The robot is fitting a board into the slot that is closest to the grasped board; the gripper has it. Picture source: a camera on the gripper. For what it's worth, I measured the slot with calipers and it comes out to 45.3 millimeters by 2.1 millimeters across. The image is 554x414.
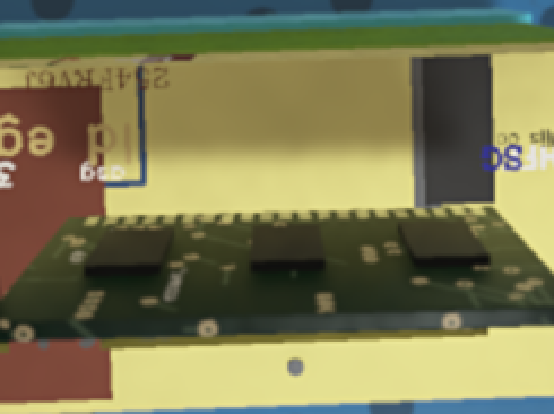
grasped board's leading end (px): (281, 218)
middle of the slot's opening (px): (294, 333)
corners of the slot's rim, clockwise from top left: (99, 331), (487, 317), (488, 336), (100, 349)
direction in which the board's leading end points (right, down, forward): [-0.02, -0.04, 1.00]
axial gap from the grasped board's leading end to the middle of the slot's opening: 10.9 mm
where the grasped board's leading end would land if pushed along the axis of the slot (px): (281, 196)
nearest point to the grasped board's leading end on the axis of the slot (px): (296, 369)

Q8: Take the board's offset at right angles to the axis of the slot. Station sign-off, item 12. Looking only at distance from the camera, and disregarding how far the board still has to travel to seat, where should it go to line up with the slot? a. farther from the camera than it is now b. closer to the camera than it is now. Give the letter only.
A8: a

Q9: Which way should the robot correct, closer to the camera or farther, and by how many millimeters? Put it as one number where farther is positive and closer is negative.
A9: +16.2 mm

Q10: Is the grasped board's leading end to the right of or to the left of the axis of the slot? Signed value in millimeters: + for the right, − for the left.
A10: -0.9

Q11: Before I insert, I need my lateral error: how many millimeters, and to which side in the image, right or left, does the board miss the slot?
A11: 0.9 mm, left
